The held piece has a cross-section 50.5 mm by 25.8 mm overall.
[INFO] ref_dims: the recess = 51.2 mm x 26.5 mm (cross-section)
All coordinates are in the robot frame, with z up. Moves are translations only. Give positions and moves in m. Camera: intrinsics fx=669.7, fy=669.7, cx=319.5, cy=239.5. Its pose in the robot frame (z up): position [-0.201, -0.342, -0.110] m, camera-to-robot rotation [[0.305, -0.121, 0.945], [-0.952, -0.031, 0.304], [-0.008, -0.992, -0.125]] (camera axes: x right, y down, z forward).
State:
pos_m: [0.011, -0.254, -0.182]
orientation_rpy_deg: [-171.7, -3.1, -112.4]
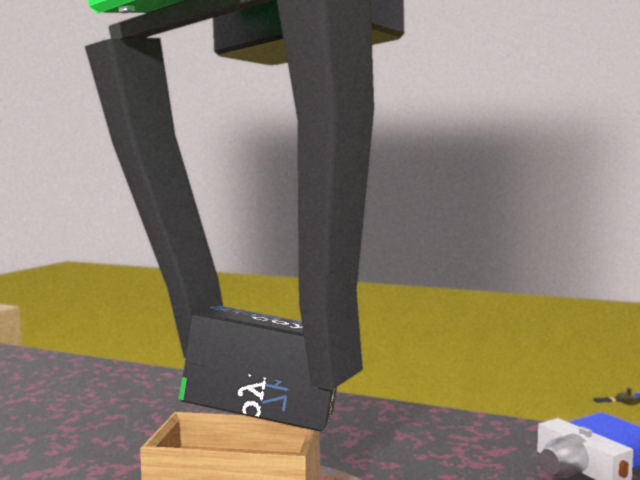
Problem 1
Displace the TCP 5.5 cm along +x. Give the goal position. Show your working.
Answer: Now at [0.011, -0.254, -0.182]
Move by [0.055, 0.000, 0.000]
x: 0.011 + 0.055 = 0.066
y: -0.254 + 0.000 = -0.254
z: -0.182 + 0.000 = -0.182
Final answer: [0.066, -0.254, -0.182]
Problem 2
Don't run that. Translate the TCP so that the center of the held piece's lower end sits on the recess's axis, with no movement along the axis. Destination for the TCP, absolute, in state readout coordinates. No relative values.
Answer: [0.013, -0.244, -0.182]
